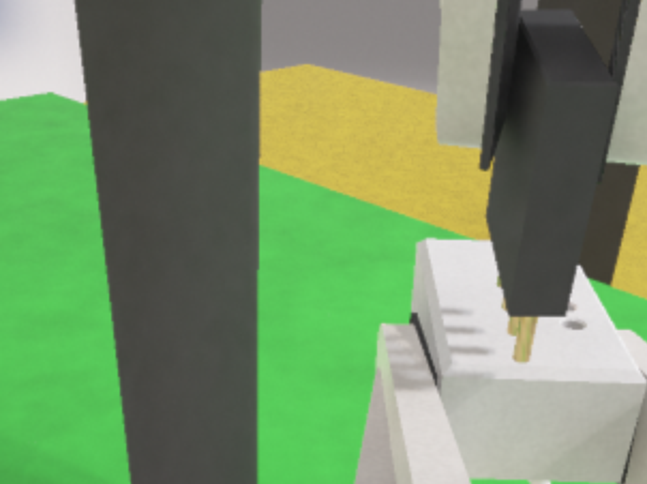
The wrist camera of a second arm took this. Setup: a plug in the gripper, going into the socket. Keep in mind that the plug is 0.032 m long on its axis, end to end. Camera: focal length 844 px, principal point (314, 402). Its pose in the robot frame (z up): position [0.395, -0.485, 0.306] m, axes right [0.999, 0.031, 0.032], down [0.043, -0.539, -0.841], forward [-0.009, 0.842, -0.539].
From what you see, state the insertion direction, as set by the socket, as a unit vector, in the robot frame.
[0.01, 0.00, -1.00]

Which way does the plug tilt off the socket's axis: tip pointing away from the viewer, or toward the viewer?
away

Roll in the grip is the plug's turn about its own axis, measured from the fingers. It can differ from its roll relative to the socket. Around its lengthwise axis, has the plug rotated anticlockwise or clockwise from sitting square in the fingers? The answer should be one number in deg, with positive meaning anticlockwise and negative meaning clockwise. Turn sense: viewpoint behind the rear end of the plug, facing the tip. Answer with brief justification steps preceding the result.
Across its tip, its midline runs from (503, 319) to (520, 319)
Square in the fingers, that would run from (503, 317) to (520, 320)
So it's rolled about 14° anticlockwise
So: 14

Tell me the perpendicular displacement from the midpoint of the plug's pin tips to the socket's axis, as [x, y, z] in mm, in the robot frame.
[9.3, 13.6, 0.1]

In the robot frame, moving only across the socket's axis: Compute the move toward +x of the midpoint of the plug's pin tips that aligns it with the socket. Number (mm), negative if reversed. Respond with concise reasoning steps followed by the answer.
Move to the right ≈ 5.4 mm, along [0.97, -0.26, 0.01]
Move away from the viewer ≈ 15.6 mm, along [0.26, 0.97, 0.01]
x: 5.4 × 0.97 + 15.6 × 0.26 = 9.3 mm
So: 9.3

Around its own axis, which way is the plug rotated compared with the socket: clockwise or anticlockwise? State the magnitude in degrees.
1 degree clockwise

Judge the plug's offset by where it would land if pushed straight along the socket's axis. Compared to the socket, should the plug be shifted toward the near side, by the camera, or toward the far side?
Toward the far side, 15.6 mm.

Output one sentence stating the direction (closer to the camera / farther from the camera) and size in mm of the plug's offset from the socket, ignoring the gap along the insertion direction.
The plug is 15.6 mm closer to the camera.

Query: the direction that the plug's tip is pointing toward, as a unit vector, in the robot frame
[0.03, 0.14, -0.99]

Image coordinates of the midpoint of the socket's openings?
(560, 297)

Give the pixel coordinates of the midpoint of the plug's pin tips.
(512, 319)

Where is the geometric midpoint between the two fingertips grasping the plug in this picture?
(545, 145)

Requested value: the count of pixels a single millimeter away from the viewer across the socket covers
3.0

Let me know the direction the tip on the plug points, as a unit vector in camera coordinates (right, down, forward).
[0.01, 0.76, 0.65]

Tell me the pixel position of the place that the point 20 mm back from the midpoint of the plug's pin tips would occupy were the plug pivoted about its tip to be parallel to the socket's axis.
(539, 154)
